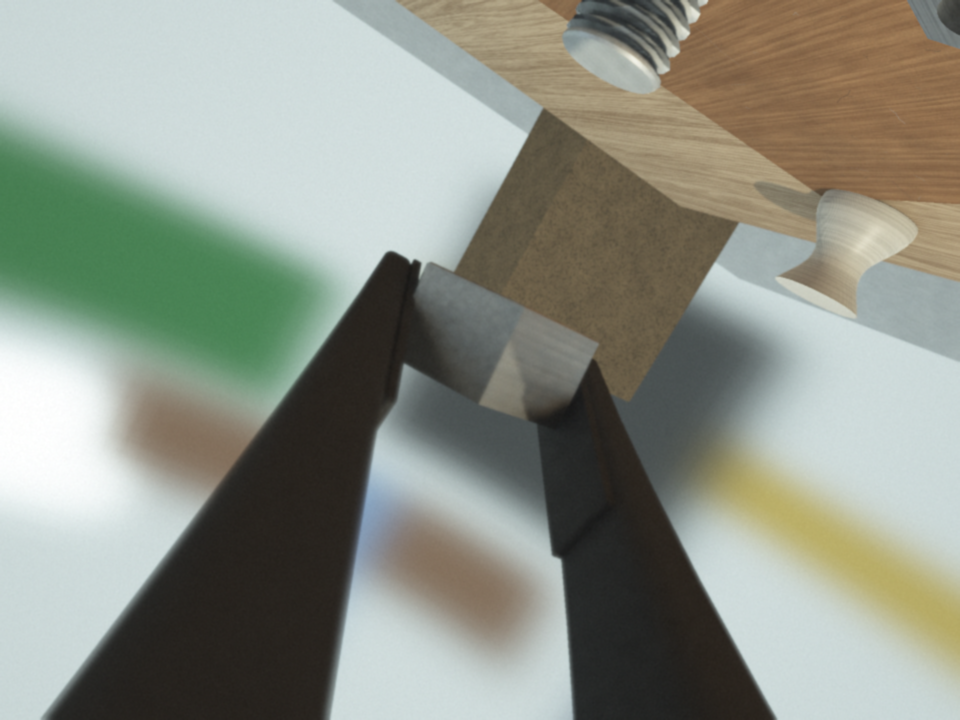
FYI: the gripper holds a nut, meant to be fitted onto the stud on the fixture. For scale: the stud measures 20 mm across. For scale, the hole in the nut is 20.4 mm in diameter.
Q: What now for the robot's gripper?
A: Swing the nut's tail end 4 degrees left and 5 degrees away from the camera, pivoting on its leading end. Shift the nut 5.0 mm left and 4.2 mm away from the camera. Then slide it straight on.

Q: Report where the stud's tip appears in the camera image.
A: (607, 65)

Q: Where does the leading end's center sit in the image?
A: (508, 299)

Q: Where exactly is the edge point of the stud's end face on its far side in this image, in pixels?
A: (601, 78)

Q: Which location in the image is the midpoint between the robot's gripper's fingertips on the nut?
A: (480, 330)

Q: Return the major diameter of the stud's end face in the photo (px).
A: 102 px

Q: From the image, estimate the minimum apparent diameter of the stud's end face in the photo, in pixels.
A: 32 px

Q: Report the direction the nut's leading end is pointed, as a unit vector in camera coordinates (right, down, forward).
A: [0.43, -0.90, -0.08]

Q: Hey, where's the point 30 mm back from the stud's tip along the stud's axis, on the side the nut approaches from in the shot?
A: (523, 216)

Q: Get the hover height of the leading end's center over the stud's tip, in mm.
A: 44.4 mm

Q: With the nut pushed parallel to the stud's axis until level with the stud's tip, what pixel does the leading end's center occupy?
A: (636, 73)

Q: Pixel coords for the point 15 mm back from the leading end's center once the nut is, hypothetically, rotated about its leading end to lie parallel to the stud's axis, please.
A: (468, 370)
